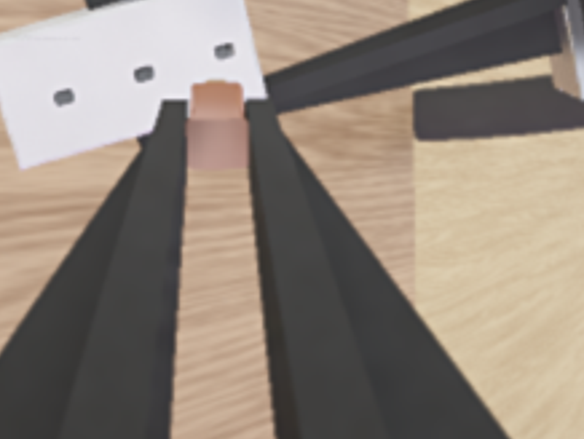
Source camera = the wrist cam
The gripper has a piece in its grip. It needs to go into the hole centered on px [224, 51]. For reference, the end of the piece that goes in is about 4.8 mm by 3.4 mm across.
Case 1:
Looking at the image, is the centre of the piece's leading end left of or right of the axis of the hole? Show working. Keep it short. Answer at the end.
Tip at (216, 86), hole at (224, 51)
Gap along the axis ≈ 28.6 mm
Pushed straight in, it lands at (197, 61)
Its miss has a component of 27.3 px left
Scale that way ≈ 3.98 px/mm
Offset = 27.3 / 3.98 = 6.9 mm
So: Left
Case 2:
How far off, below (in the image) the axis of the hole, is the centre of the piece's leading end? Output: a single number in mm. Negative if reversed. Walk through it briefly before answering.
Tip at (216, 86), hole at (224, 51)
Gap along the axis ≈ 28.6 mm
Pushed straight in, it lands at (197, 61)
Its miss has a component of 9.3 px down in the image
Scale that way ≈ 3.96 px/mm
Offset = 9.3 / 3.96 = 2.3 mm
So: 2.3
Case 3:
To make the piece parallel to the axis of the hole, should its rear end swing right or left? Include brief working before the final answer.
Tip at (216, 86)
30 mm back along its center line: (217, 128)
If it were straight, that would be at (244, 121)
The difference has a component of 26.6 px left
At about 5.49 px/mm, that's 26.6 / 5.49 = 4.8 mm
Its rear end leans asin(4.8 / 30) = 9° that way, so its tip points right
So: Right
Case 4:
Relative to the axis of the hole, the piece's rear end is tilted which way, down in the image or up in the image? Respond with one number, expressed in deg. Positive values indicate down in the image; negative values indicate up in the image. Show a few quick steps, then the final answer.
Tip at (216, 86)
30 mm back along its center line: (217, 128)
If it were straight, that would be at (244, 121)
The difference has a component of 6.3 px down in the image
At about 5.38 px/mm, that's 6.3 / 5.38 = 1.2 mm
Its rear end leans asin(1.2 / 30) = 2° that way, so its tip points up in the image
So: 2
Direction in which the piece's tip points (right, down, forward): [-0.03, -0.30, 0.95]
